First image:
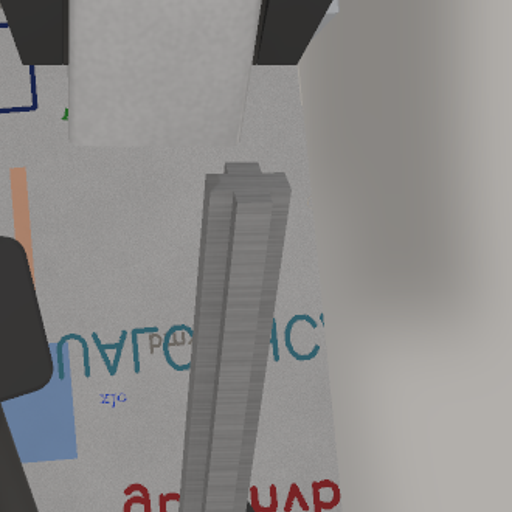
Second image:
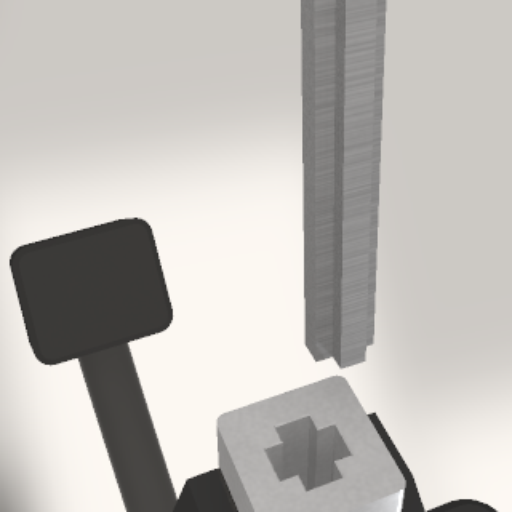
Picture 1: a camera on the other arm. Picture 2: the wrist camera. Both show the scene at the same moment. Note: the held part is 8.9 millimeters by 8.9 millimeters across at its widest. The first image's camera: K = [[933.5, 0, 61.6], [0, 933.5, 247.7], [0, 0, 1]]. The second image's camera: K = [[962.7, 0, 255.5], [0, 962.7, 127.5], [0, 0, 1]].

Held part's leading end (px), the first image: (248, 181)
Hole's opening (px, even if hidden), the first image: (149, 99)
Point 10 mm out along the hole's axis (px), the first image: (144, 168)
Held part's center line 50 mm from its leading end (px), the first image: (214, 488)
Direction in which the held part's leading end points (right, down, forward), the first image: [-0.02, -0.82, -0.57]
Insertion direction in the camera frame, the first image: [0.00, -0.75, -0.66]
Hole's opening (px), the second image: (308, 450)
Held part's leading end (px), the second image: (339, 344)
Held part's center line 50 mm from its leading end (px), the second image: (343, 18)
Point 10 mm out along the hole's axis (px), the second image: (310, 402)
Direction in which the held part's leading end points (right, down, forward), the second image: [0.03, 0.86, 0.51]
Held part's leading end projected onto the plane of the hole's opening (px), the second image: (338, 357)
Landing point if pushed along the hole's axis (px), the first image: (251, 160)
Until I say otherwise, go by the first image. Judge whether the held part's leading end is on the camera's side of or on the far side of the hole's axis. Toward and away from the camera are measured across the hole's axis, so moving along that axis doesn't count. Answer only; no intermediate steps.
Camera's side
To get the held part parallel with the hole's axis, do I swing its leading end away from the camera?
No
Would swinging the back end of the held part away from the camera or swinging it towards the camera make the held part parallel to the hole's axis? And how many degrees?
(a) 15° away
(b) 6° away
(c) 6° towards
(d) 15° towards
b
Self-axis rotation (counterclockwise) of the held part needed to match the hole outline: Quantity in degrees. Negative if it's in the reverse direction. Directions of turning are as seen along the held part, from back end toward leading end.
+1
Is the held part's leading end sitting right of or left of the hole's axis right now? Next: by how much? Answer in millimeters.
Right, 12.2 mm
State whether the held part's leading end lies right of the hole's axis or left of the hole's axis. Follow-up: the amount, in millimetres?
Right, 12.2 mm
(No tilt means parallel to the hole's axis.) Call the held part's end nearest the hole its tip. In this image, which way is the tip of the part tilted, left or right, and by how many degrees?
Left, 2 degrees
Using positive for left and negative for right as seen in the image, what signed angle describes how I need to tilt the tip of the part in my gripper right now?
-2°
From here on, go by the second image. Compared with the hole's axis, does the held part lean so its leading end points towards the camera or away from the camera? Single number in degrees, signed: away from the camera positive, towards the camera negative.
-6
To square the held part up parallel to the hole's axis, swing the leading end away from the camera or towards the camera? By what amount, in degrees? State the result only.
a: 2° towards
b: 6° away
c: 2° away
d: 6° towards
b
